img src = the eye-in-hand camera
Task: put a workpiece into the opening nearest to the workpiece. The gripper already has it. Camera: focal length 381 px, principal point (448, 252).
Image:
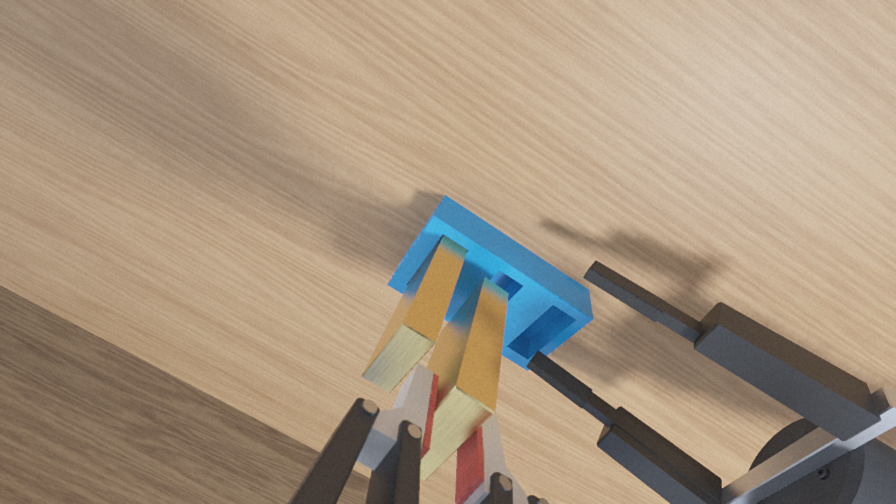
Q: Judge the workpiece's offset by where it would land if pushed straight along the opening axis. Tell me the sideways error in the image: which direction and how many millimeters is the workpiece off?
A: Left, 7.3 mm
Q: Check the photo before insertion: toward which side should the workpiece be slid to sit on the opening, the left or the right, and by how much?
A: The right, 7.3 mm
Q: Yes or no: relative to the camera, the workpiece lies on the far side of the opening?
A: No
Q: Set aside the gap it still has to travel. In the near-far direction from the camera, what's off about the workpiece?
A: It's too near the camera.
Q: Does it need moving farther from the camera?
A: Yes.
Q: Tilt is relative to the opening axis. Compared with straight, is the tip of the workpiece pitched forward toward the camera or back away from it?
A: The tip is pitched back away from the camera.
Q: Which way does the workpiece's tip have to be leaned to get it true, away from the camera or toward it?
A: Toward
